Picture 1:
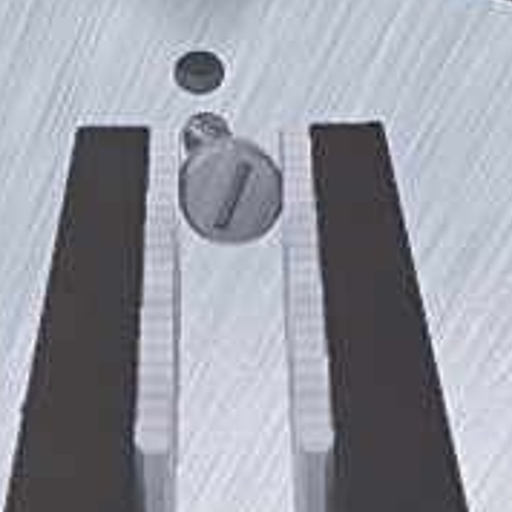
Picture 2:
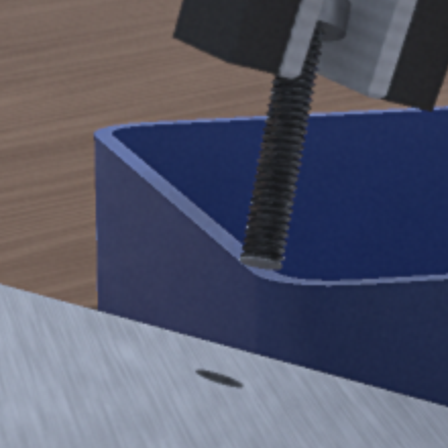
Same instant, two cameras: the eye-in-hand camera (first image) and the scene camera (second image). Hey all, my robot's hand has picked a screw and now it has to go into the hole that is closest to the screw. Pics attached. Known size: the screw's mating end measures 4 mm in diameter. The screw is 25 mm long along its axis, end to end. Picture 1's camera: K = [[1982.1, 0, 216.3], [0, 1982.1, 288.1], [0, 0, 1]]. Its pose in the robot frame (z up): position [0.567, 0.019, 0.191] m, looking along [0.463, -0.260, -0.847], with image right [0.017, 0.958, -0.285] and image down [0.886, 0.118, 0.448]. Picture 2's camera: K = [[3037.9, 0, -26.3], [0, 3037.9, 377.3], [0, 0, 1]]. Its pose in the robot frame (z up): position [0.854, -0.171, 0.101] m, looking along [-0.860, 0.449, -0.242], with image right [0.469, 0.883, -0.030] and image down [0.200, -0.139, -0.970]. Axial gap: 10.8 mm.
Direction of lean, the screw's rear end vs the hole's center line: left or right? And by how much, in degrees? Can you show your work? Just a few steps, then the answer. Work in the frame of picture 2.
Tip at (260, 264)
10 mm back along its center line: (280, 156)
If it were straight, that would be at (295, 157)
The difference has a component of 14.4 px left
At about 11.35 px/mm, that's 14.4 / 11.35 = 1.3 mm
Its rear end leans asin(1.3 / 10) = 7° that way, so its tip points right
Final answer: 7° left
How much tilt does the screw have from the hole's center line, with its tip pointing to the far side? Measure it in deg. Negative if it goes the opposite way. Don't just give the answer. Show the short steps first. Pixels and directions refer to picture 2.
If it were straight, the screw would be seen about 81° from end-on
It's seen about 101° from end-on
Its rear end leans 101 - 81 = 20° to the far side, so its tip points to the near side
Final answer: -20
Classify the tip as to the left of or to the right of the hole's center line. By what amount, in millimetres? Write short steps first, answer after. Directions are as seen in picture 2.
Tip at (260, 264), hole at (219, 378)
Gap along the axis ≈ 10.8 mm
Pushed straight in, it lands at (224, 379)
Its miss has a component of 4.7 px right
Scale that way ≈ 11.25 px/mm
Offset = 4.7 / 11.25 = 0.4 mm
Final answer: 0.4 mm right
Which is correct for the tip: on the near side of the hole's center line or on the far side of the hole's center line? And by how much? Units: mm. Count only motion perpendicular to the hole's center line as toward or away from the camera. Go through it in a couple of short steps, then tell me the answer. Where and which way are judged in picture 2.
Picture 2: tip at (260, 264), hole at (219, 378)
Picture 1: tip at (205, 133), hole at (199, 72)
Let g be the gap along the axis, d the offset away from picture 2's camera, and s the offset to the right in picture 2
s ≈ 0.4 mm
In picture 2 it looks 10.7 mm out along the axis: 0.98 g + 0.19 d = 10.7
In picture 1 it looks 5.1 mm out along the axis: 0.48 g - 0.73 d + 0.48 s = 5.1
Solving: g = 10.8 mm, d = 0.4 mm
Final answer: 0.4 mm to the far side
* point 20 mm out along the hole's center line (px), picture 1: (197, 193)
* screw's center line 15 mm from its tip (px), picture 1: (220, 168)
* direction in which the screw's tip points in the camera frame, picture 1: [-0.08, -0.25, 0.96]
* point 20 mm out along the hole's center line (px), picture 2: (287, 165)
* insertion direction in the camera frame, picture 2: [-0.28, 0.94, 0.21]
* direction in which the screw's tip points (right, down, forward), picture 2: [-0.19, 0.97, -0.13]
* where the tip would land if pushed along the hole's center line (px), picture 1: (205, 71)
